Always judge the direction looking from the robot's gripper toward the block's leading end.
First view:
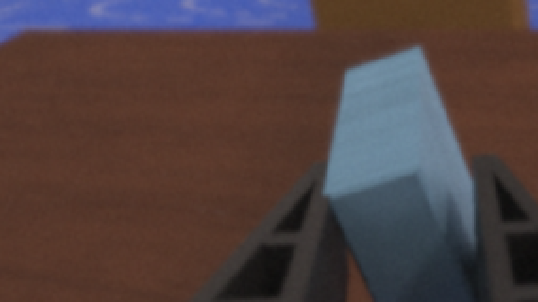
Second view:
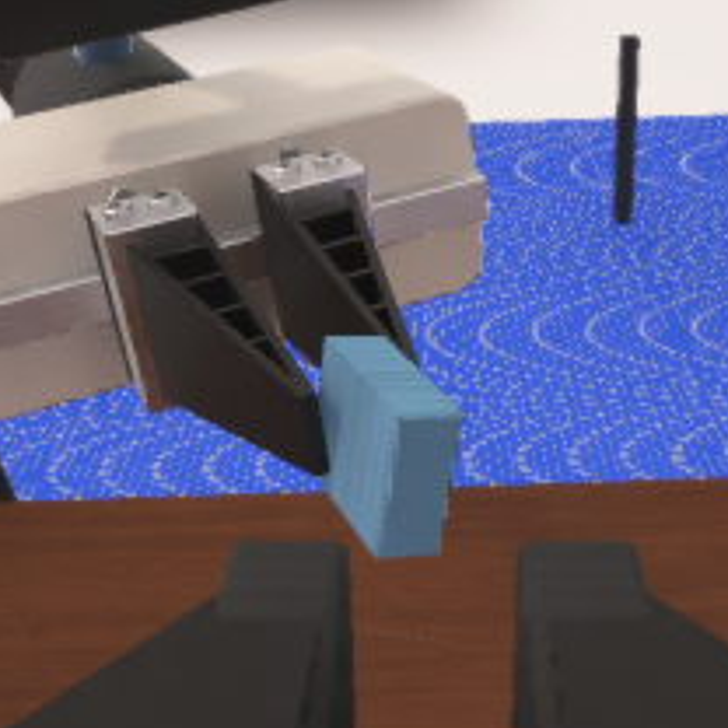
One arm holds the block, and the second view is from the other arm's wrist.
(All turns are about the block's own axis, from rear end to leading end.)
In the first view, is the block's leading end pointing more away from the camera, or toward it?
Away

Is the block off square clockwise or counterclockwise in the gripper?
Counterclockwise

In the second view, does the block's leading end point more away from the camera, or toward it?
Toward

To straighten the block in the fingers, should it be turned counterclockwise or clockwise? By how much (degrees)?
Clockwise, 17°
